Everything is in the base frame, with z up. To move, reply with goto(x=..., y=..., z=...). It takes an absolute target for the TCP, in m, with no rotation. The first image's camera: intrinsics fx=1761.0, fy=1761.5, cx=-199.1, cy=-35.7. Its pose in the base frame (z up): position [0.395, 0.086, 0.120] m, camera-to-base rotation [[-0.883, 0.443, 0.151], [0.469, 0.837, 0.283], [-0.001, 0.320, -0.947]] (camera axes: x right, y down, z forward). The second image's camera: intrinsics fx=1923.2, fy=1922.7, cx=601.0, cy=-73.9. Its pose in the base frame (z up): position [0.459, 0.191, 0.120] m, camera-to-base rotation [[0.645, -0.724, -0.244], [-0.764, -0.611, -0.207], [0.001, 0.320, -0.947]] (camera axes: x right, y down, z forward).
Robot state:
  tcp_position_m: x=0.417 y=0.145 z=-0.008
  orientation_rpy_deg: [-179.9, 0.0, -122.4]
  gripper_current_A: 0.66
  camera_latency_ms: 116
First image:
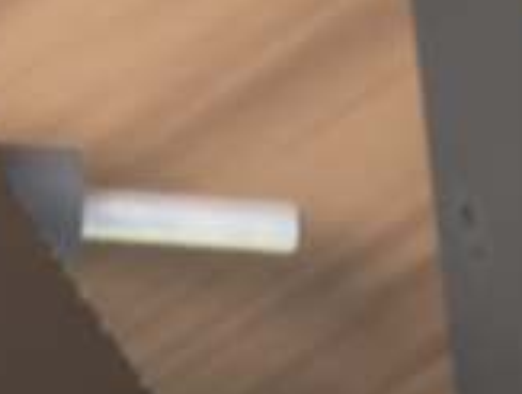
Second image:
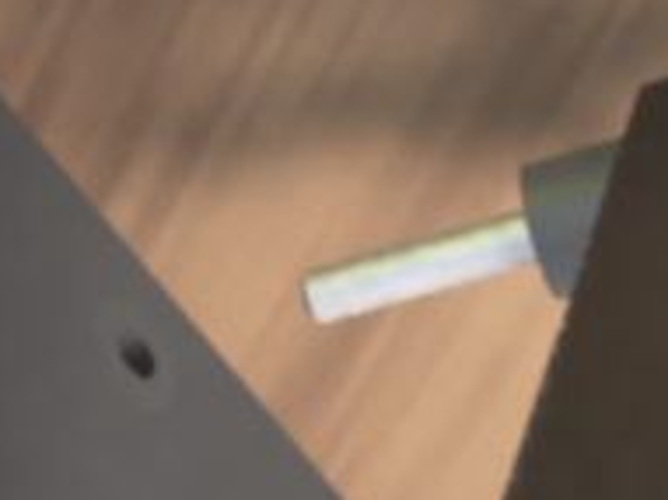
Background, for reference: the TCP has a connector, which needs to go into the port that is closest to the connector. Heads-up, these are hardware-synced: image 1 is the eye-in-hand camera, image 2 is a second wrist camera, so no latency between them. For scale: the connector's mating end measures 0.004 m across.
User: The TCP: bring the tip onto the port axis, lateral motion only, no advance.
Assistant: goto(x=0.418, y=0.148, z=-0.008)

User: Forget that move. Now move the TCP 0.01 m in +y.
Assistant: goto(x=0.417, y=0.155, z=-0.008)
